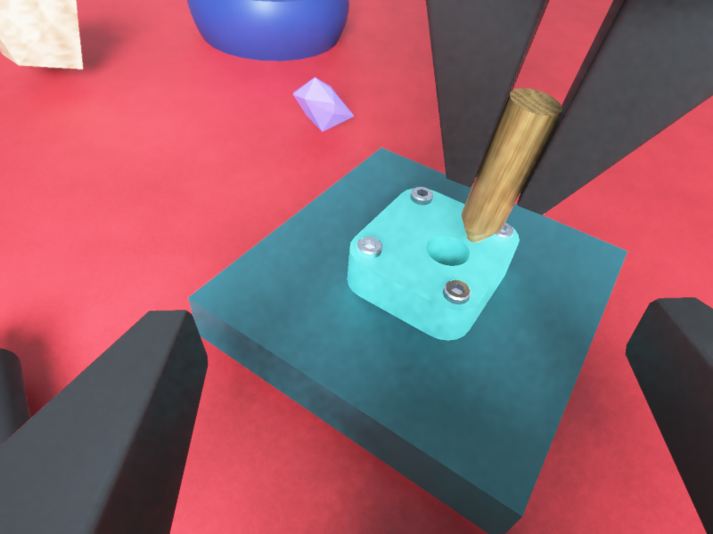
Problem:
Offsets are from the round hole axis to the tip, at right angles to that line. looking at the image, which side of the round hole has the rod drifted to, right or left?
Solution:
right
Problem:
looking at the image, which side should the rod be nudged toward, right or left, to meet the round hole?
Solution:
left
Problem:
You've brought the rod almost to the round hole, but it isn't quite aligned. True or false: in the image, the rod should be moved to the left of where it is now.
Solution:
True
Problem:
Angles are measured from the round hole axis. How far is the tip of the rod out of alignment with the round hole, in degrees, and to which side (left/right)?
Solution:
4.6 degrees, left
